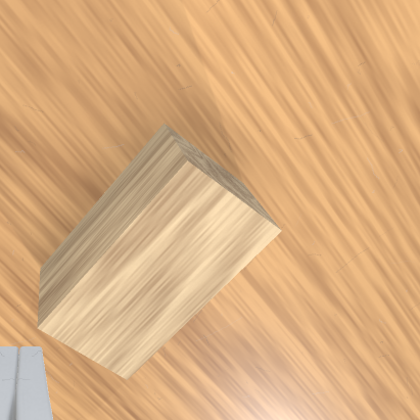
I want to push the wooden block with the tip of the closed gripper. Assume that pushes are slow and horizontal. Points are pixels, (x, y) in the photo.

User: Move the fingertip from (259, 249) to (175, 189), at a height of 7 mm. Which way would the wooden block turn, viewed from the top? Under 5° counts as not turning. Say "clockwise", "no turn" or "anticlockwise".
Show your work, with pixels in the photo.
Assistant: In the photo, it goes mostly left.
The center of mass is at (145, 251). Projected to the push's height, it's at (139, 232).
The push's line passes above the center of mass.
Pushing left, above the center of mass, turns it counterclockwise.
Answer: anticlockwise
